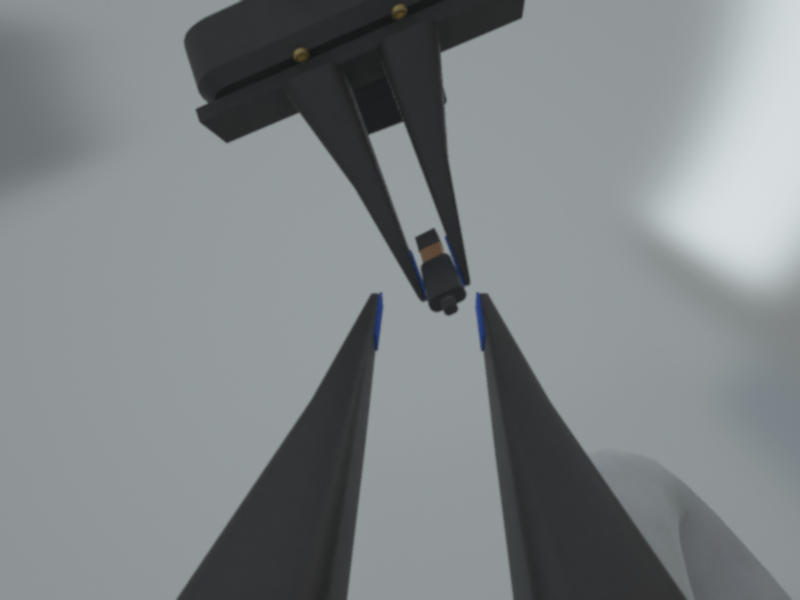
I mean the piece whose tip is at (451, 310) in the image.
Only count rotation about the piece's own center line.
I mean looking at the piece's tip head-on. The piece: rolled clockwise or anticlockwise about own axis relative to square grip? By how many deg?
anticlockwise, 6.4°
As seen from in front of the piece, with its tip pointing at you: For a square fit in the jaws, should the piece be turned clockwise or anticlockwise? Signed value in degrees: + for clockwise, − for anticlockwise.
6.4
